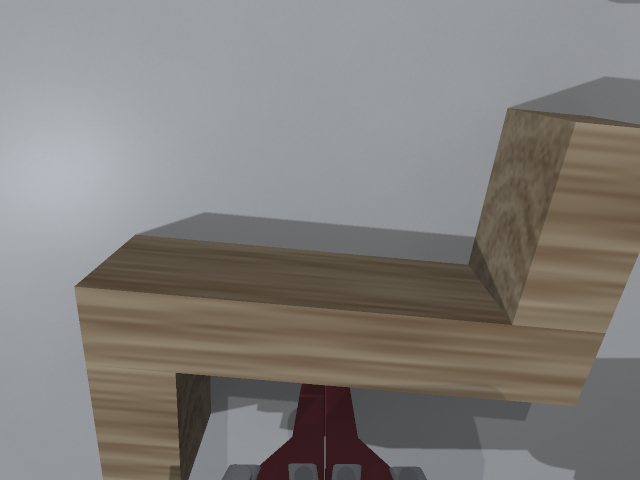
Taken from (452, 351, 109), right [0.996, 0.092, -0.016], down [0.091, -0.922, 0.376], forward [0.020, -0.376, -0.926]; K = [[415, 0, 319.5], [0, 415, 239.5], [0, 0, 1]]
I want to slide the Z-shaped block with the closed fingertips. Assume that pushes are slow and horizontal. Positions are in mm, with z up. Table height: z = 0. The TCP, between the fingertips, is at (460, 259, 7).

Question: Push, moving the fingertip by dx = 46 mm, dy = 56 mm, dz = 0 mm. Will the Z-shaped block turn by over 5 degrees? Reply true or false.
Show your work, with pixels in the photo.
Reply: The push goes from (325, 389) to (520, 237).
In the photo, it goes mostly right.
The center of mass is at (336, 313). Projected to the push's height, it's at (336, 297).
The push's line passes below the center of mass.
Pushing right, below the center of mass, turns it counterclockwise.
Answer: true
